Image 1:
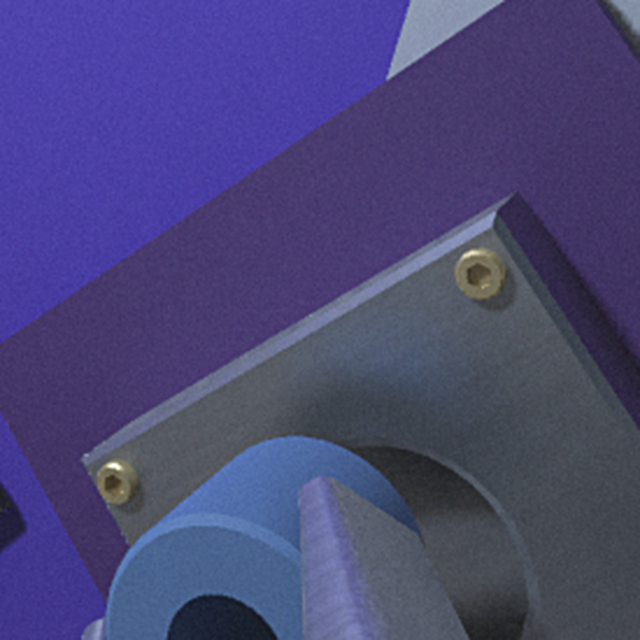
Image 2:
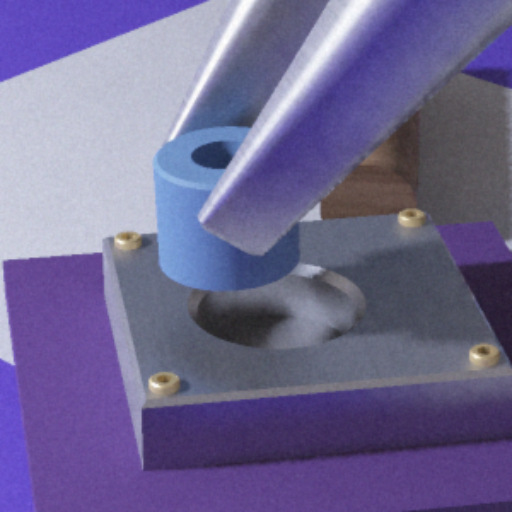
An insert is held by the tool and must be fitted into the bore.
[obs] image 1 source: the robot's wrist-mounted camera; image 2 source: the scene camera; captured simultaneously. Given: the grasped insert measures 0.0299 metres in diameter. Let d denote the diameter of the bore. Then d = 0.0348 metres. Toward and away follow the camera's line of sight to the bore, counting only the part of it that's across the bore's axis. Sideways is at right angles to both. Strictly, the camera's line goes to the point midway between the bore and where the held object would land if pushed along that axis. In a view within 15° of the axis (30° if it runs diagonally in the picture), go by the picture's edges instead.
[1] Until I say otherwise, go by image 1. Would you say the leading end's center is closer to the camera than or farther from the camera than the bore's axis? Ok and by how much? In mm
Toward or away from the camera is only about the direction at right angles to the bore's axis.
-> 3.9 mm closer
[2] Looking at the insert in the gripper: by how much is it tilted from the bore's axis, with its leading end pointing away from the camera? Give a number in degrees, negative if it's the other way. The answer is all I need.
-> 1.3
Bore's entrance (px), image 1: (390, 581)
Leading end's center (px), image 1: (311, 557)
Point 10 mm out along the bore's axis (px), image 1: (367, 621)
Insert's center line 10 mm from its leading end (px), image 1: (279, 596)
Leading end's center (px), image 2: (229, 257)
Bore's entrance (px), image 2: (276, 303)
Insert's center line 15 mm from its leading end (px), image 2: (226, 193)
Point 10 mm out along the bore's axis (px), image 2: (277, 262)
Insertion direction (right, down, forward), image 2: [0.01, 0.85, 0.53]
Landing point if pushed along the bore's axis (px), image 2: (230, 309)
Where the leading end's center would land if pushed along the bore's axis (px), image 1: (344, 512)
